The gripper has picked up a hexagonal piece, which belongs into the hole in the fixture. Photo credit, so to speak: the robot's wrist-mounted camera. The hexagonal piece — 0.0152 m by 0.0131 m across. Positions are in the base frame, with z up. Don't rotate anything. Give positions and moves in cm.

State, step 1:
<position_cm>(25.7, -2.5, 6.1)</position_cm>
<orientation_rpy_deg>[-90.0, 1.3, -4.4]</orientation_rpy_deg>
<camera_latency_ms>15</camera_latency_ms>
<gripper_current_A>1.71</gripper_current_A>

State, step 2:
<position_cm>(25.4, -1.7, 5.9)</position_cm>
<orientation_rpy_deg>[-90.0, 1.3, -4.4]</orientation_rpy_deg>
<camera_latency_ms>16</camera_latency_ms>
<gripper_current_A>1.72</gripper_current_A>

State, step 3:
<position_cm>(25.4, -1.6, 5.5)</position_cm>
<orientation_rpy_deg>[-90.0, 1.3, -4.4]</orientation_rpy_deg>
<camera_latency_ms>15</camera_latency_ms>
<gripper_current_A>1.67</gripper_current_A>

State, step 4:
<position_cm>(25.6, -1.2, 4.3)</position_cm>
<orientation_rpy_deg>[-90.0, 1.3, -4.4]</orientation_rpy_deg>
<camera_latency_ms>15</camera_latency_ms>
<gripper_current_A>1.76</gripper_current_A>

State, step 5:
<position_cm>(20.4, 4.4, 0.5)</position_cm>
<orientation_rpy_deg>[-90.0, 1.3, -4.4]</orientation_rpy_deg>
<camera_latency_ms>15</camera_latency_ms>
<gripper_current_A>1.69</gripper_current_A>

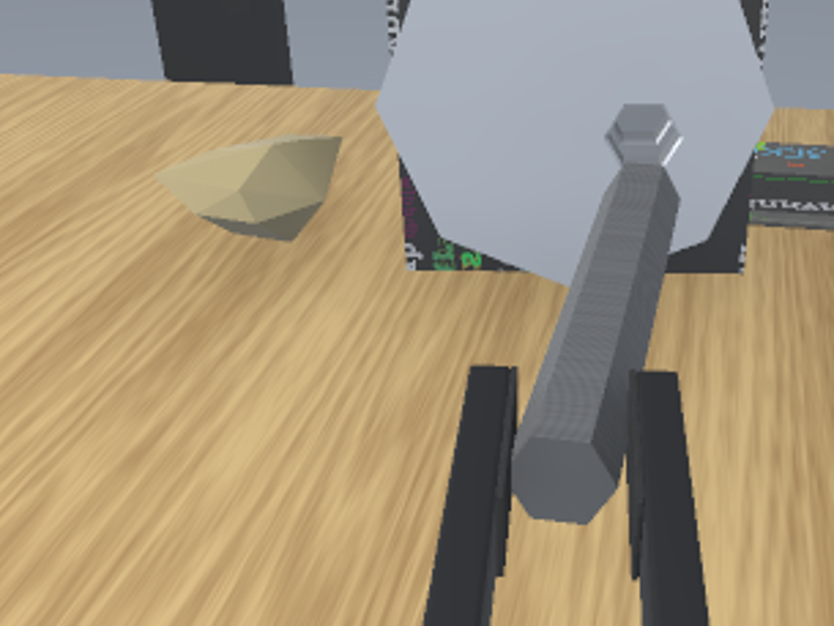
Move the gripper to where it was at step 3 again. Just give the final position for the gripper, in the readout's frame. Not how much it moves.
(25.4, -1.6, 5.5)
